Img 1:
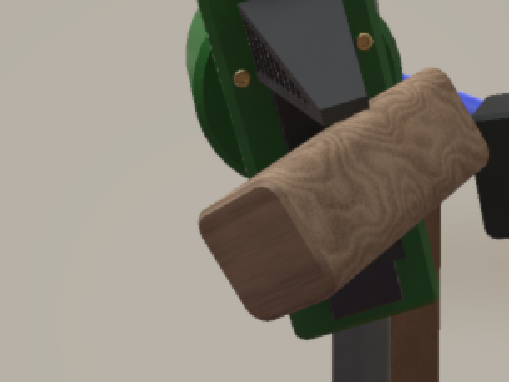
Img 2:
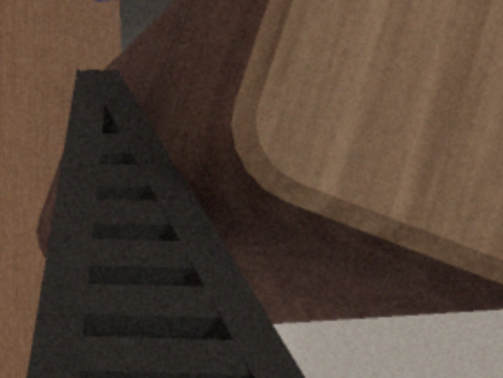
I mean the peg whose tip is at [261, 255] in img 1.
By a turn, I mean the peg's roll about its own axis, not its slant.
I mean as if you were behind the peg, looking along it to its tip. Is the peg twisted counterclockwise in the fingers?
no
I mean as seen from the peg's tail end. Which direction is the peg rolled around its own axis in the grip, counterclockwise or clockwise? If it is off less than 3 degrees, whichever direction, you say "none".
clockwise
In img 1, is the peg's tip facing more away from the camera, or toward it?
toward
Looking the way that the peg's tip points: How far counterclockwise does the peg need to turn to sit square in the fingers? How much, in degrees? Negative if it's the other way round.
+20.3
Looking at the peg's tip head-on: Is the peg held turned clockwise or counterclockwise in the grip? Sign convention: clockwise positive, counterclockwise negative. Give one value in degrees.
-20.3
